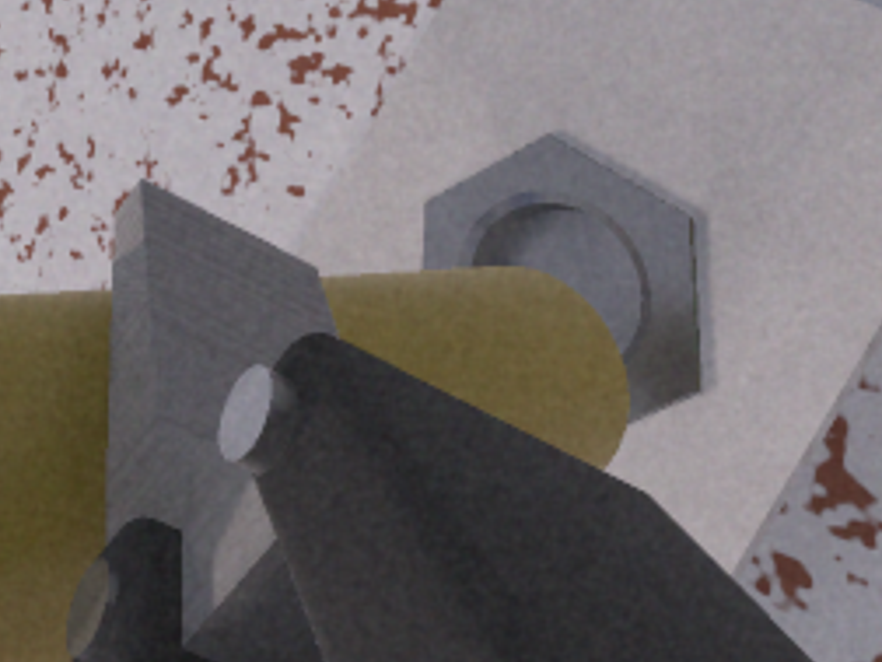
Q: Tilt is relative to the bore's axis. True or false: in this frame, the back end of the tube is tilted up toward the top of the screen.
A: False
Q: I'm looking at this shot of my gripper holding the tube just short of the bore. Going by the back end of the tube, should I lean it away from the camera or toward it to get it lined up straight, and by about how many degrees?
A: Toward the camera, 7°
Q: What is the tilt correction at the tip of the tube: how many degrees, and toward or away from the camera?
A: 7° away from the camera
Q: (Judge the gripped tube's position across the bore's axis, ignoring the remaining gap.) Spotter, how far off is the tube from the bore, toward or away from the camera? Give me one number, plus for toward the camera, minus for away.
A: +12.0 mm
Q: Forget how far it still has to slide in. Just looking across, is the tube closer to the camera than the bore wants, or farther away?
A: closer
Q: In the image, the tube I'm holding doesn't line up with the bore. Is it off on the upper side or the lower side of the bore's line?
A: lower
